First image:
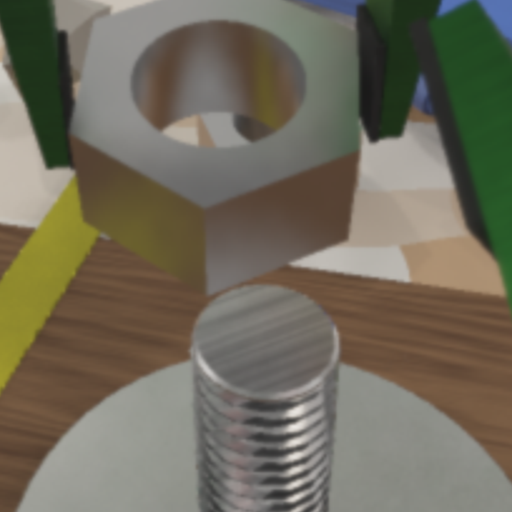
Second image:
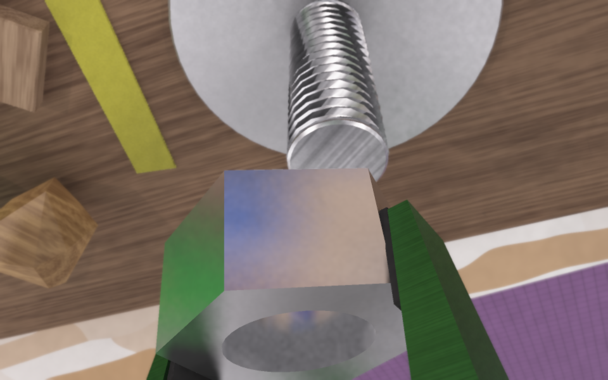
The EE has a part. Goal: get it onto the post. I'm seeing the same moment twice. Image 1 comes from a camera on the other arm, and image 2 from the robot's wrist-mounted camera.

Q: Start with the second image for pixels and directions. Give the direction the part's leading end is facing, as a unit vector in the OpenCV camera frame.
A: [-0.10, -0.78, 0.62]

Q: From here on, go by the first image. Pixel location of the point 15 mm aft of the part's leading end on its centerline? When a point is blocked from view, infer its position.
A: [218, 106]

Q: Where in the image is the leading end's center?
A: [219, 172]

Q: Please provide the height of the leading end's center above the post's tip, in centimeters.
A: 2.64

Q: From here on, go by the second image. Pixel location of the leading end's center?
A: [289, 237]

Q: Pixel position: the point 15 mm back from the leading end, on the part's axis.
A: [296, 313]

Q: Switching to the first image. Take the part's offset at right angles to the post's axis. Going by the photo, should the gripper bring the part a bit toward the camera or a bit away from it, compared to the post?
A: A bit toward the camera, 9.2 mm.

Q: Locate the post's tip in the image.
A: [265, 336]

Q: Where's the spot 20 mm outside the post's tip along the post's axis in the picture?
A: [266, 246]

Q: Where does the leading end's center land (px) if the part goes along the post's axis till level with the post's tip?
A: [221, 291]

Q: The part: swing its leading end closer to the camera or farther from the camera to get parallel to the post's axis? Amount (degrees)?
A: 10 degrees closer

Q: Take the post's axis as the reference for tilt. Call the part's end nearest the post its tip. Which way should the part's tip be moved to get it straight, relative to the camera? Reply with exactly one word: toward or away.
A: toward

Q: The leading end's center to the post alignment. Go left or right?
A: right

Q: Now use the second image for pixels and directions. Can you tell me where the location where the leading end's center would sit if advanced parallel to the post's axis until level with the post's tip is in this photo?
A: [291, 147]

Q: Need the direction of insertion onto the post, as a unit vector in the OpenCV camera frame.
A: [-0.01, -0.68, 0.73]

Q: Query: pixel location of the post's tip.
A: [337, 163]

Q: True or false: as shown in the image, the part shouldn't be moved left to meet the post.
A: True

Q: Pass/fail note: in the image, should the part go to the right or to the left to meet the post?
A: To the right
